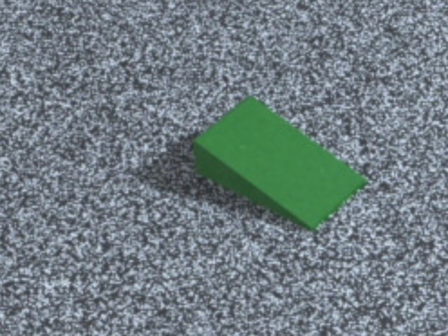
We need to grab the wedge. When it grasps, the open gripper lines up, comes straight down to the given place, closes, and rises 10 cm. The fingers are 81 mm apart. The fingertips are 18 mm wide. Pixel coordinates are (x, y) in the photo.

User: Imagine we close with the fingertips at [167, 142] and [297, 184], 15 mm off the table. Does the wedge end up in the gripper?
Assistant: No
